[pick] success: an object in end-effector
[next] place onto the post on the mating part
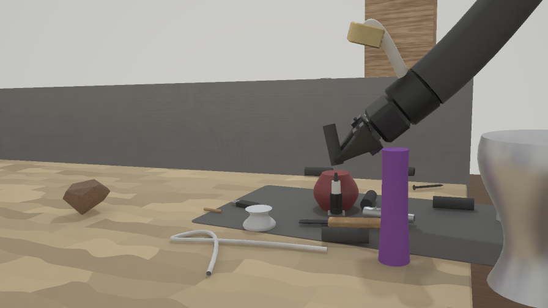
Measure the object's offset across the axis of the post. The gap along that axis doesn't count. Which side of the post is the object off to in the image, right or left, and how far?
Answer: Right, 2.4 mm
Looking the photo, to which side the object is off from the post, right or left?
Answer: Right
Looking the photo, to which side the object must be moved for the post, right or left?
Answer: Left
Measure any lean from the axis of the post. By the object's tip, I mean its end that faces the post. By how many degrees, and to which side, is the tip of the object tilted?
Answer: 12° to the right
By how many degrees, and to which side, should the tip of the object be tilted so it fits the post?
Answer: 12° to the left
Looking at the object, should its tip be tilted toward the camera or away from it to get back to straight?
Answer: away
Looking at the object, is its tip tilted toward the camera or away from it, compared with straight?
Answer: toward
